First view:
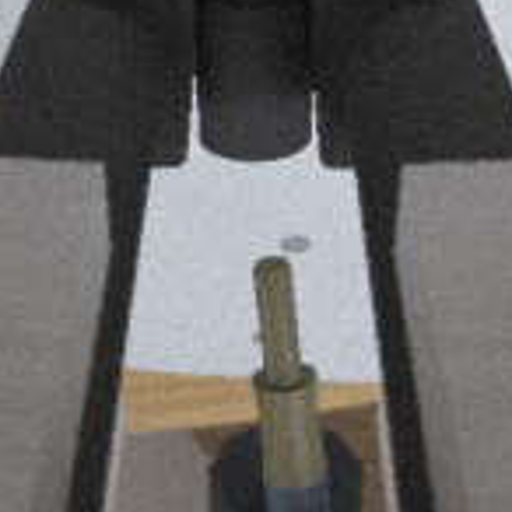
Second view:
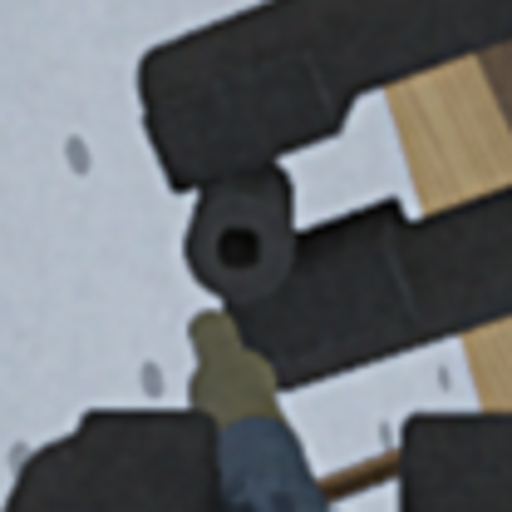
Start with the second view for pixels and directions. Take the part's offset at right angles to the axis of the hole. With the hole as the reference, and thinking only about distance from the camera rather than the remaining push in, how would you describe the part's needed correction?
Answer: Closer to the camera
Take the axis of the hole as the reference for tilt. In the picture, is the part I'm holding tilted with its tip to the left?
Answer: Yes
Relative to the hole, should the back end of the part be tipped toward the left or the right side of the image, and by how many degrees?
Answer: Toward the left side, 11 degrees
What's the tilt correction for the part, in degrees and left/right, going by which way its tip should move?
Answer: 11° right
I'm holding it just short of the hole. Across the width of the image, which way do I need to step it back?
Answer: To the right.
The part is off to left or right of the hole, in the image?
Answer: Left
